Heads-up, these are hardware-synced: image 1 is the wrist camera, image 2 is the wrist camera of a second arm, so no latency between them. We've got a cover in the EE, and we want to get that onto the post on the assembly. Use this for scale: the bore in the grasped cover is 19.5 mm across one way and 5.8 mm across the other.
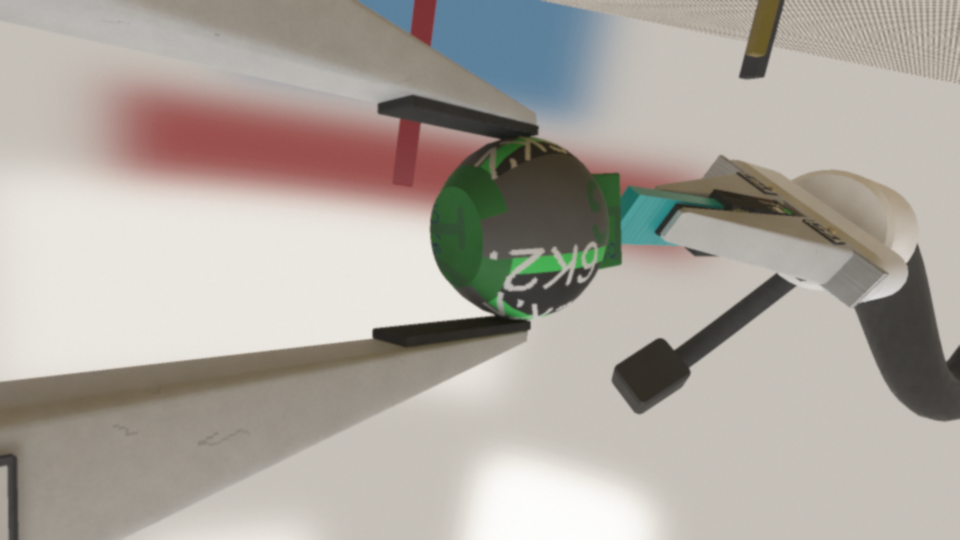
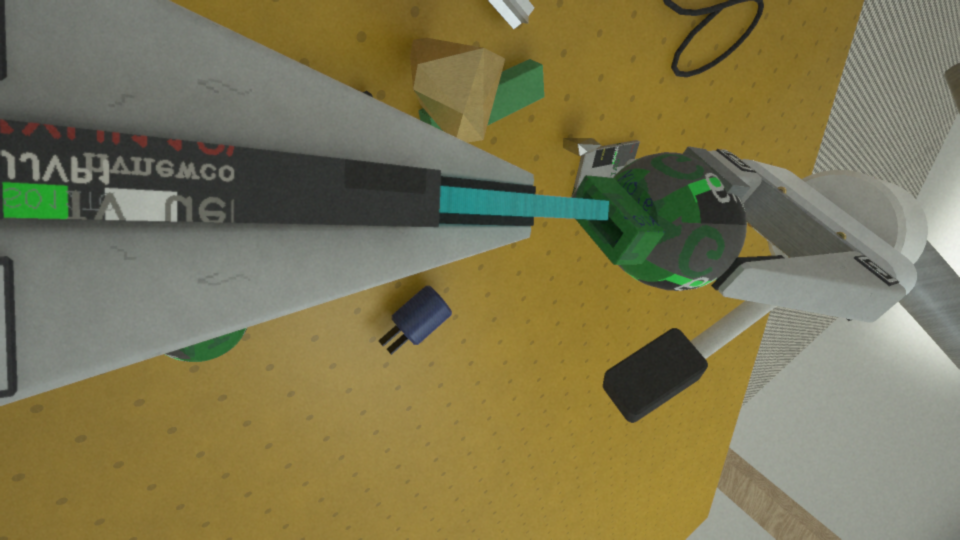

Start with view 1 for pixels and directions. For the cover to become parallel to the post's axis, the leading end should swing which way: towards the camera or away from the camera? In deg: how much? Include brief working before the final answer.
Leading end at [603, 219]
50 mm back along its center line: [469, 235]
If it were straight, that would be at [483, 209]
The difference has a component of 13.7 px away from the camera
At about 2.91 px/mm, that's 13.7 / 2.91 = 4.7 mm
Its rear end leans asin(4.7 / 50) = 5° that way, so its leading end points towards the camera
Final answer: 5° away
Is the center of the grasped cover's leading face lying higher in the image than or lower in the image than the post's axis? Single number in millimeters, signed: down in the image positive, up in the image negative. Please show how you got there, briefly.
Leading end at [603, 219], post at [616, 215]
Gap along the axis ≈ 9.4 mm
Pushed straight on, it lands at [621, 220]
Its miss has a component of 5.3 px down in the image
Scale that way ≈ 3.26 px/mm
Offset = 5.3 / 3.26 = 1.6 mm
Final answer: 1.6
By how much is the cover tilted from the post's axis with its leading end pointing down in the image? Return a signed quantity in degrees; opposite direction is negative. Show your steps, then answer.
Leading end at [603, 219]
50 mm back along its center line: [469, 235]
If it were straight, that would be at [483, 209]
The difference has a component of 27.1 px down in the image
At about 4.2 px/mm, that's 27.1 / 4.2 = 6.5 mm
Its rear end leans asin(6.5 / 50) = 7° that way, so its leading end points up in the image
Final answer: -7
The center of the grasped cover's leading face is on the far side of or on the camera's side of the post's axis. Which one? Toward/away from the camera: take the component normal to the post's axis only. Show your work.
View 1: leading end at [603, 219], post at [616, 215]
View 2: leading end at [599, 218], post at [579, 209]
Let g be the gap along the axis, d the offset away from view 1's camera, and s the offset downward in view 1
s ≈ 1.6 mm
In view 1 it looks 3.5 mm out along the axis: 0.54 g + 0.84 d - 0.01 s = 3.5
In view 2 it looks 2.4 mm across the axis (down is positive): -0.85 d + 0.52 s = 2.4
Solving: g = 9.4 mm, d = -1.8 mm
Final answer: Camera's side
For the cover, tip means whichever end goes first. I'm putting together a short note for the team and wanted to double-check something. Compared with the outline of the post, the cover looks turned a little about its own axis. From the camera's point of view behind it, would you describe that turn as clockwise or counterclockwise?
Counterclockwise
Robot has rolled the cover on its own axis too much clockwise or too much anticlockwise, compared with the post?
anticlockwise
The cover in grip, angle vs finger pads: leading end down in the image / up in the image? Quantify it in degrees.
7° up
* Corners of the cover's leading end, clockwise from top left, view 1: [585, 174], [620, 172], [622, 265], [588, 262]
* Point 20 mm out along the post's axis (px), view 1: [578, 211]
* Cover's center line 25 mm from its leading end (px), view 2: [653, 220]
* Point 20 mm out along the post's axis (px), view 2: [618, 212]
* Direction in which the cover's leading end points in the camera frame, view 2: [-0.82, 0.03, -0.58]
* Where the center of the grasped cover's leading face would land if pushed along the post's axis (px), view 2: [580, 218]
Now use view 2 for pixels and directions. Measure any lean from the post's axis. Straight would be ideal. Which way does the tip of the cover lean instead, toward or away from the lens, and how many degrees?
Away from the lens, 9°
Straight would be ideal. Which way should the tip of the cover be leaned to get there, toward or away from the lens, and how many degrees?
Toward the lens, 9°
